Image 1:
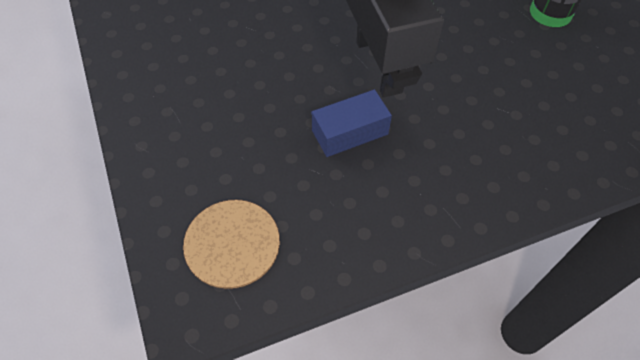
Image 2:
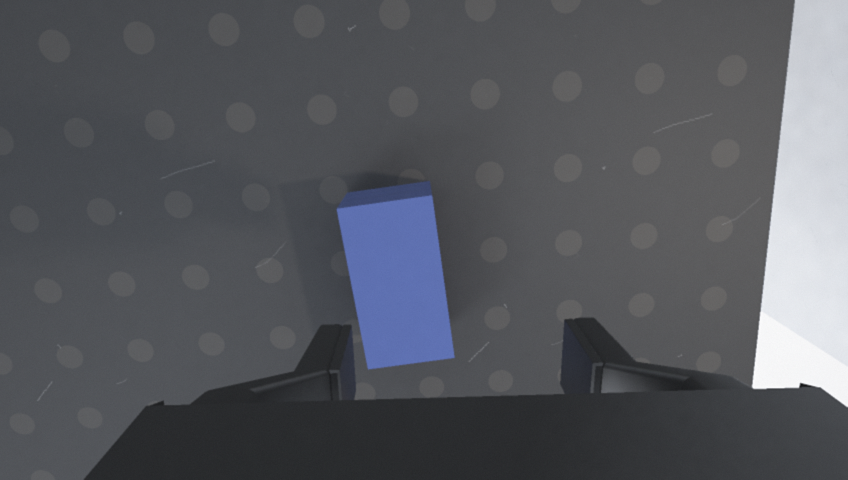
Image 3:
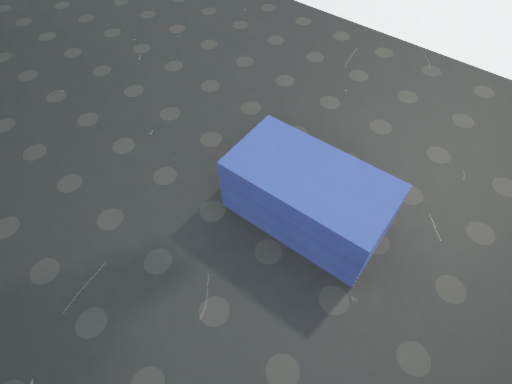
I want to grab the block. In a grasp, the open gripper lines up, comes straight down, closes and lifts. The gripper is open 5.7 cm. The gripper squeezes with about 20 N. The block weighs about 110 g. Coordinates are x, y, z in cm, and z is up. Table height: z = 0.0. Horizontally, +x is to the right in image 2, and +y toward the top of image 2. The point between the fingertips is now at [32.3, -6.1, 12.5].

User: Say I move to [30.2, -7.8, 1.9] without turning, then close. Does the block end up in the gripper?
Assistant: Yes.

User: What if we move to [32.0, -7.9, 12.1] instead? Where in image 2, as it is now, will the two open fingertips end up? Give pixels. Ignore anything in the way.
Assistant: [349, 403] and [543, 398]

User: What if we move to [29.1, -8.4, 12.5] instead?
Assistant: [244, 429] and [444, 423]
